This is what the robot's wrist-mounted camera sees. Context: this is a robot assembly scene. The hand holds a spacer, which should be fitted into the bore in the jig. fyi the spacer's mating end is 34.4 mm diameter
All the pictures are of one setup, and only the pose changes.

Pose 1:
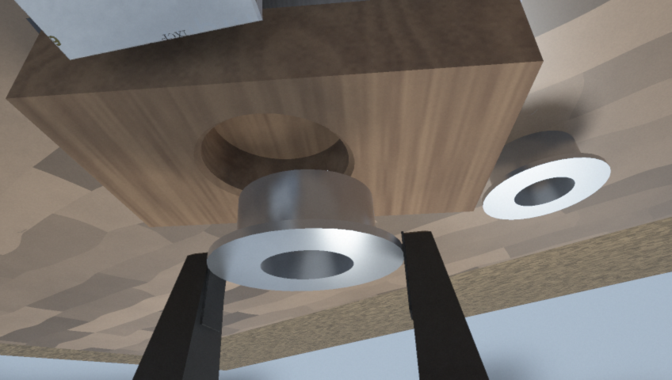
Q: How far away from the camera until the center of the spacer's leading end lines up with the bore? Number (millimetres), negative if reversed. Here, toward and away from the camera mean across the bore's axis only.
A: -3.5
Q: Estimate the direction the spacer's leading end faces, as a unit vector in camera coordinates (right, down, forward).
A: [-0.05, -0.88, 0.47]

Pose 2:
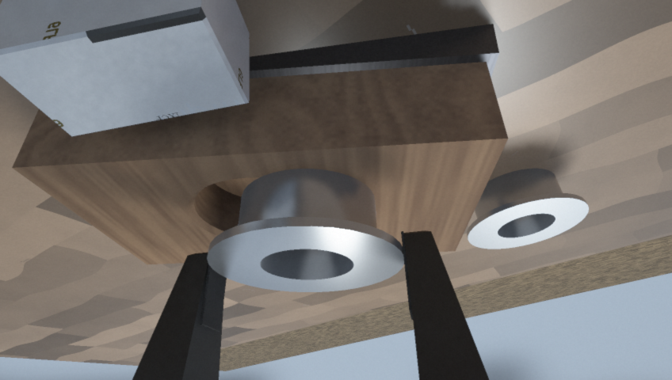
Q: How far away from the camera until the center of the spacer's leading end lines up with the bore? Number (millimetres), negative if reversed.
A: 9.6
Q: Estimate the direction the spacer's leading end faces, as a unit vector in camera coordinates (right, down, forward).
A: [-0.01, -0.87, 0.49]

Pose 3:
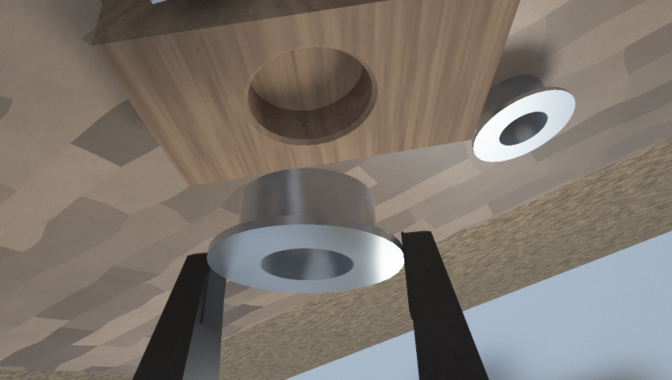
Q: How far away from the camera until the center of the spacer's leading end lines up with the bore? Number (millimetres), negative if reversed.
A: -1.0
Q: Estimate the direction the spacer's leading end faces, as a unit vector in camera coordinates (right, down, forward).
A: [-0.02, -0.86, 0.50]

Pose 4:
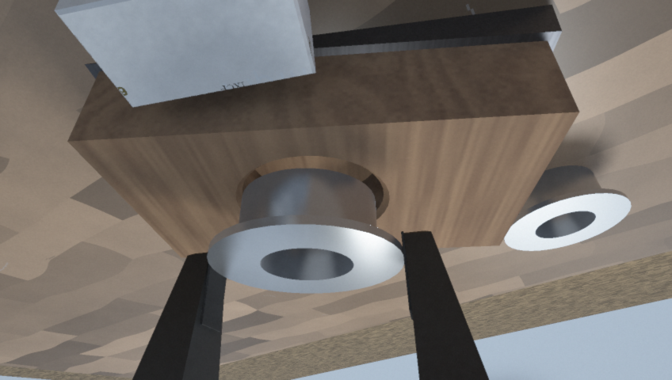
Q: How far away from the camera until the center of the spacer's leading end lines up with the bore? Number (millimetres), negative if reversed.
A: 3.3
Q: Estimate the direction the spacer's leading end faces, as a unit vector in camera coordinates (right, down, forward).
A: [0.00, -0.86, 0.50]

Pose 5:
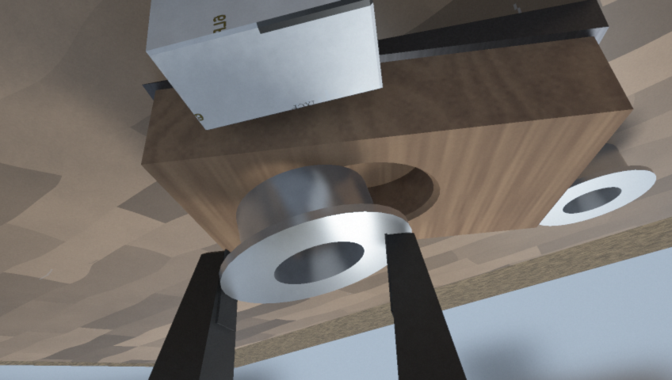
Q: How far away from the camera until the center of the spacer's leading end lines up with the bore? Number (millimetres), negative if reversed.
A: 8.4
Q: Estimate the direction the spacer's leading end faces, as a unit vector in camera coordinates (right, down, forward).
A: [-0.28, -0.82, 0.50]

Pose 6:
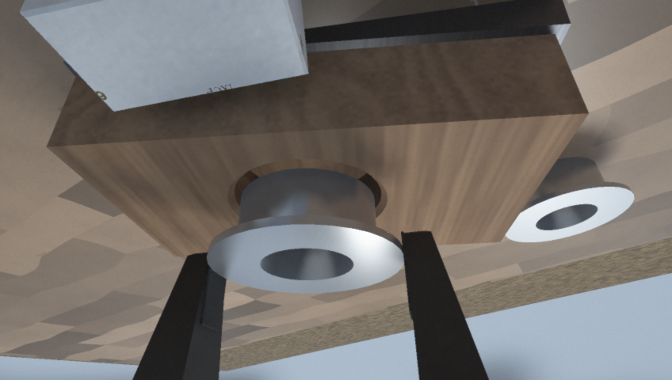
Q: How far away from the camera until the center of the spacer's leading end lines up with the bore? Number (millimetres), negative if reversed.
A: 0.0
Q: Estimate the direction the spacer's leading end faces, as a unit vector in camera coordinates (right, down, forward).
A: [-0.02, -0.86, 0.50]

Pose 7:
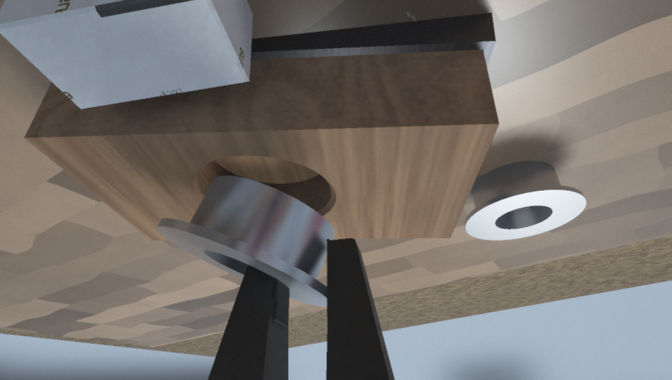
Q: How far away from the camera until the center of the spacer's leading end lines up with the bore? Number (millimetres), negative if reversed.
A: 7.5
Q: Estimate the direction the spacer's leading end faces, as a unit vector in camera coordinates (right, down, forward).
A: [0.36, -0.85, 0.37]
